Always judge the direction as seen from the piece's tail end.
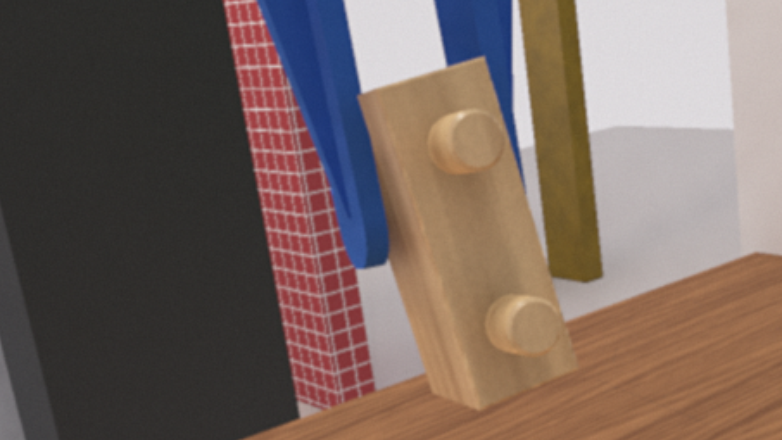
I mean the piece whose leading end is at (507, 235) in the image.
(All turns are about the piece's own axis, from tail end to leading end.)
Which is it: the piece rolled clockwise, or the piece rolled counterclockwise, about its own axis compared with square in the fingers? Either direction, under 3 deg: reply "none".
clockwise
